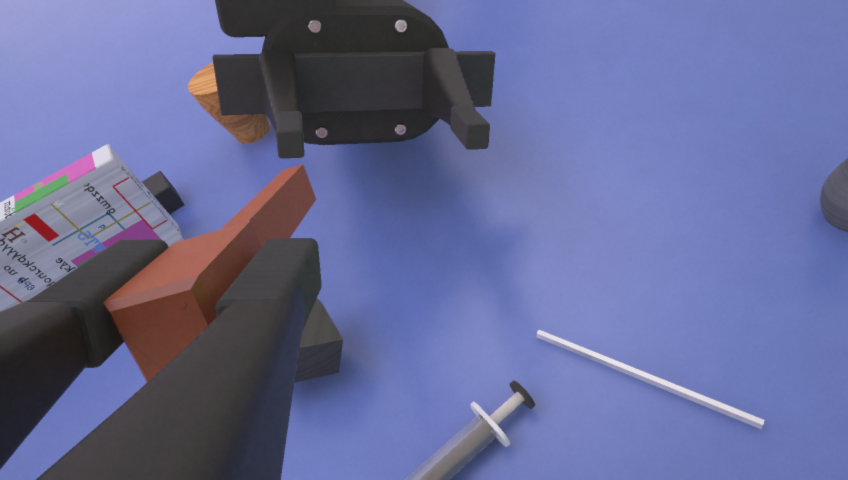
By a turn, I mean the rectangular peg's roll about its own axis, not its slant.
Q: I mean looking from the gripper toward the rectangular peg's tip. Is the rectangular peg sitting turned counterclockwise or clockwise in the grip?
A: counterclockwise

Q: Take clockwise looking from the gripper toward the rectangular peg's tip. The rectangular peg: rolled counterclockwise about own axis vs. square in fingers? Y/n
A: yes

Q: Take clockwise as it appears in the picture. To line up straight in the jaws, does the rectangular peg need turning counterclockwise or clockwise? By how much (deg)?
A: clockwise, 16°
